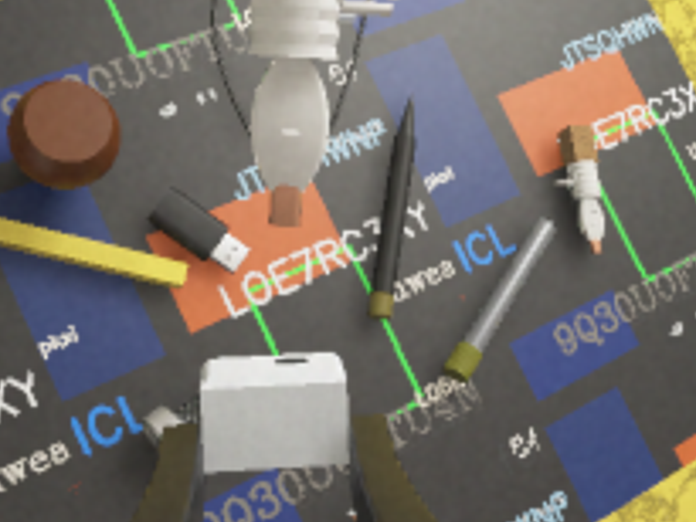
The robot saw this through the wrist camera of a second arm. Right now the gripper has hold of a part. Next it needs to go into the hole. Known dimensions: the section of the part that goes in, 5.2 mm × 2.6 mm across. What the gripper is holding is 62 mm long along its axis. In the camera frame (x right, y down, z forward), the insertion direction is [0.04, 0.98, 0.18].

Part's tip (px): (284, 225)
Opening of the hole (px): (290, 360)
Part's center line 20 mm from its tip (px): (290, 99)
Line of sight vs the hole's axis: 74 degrees
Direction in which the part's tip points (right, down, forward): [-0.05, 0.98, 0.18]
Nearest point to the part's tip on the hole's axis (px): (284, 215)
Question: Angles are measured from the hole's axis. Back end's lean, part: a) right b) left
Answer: a
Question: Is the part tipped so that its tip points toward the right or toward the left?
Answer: Its tip points toward the left.
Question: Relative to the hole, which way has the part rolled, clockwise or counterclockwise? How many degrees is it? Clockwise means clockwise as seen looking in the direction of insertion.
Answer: Can't tell exactly from this view: somewhere between 29 degrees clockwise and 20 degrees counterclockwise. A closer look or another angle would help.
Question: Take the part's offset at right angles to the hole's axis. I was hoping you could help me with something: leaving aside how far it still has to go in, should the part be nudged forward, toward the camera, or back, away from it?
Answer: back
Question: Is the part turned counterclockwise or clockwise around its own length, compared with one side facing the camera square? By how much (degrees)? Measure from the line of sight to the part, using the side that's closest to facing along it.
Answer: Can't tell exactly from this view: probably between 5 degrees clockwise and 45 degrees counterclockwise. I'd look again from closer, or from another side.
